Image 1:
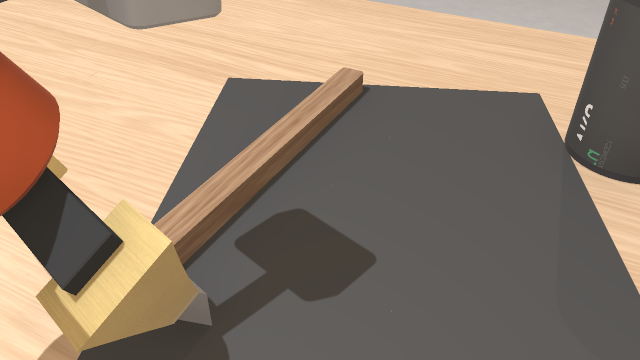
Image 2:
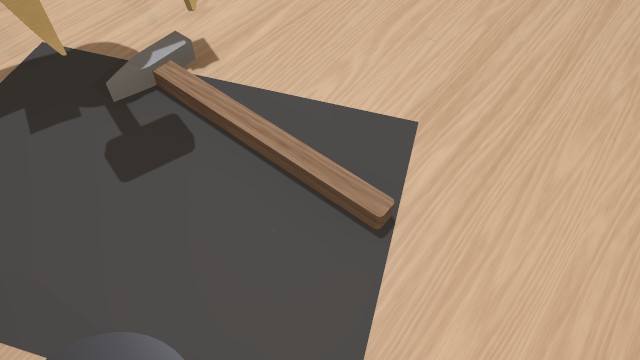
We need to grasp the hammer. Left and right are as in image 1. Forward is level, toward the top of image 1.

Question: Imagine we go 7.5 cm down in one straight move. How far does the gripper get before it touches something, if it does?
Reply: About 4.3 cm
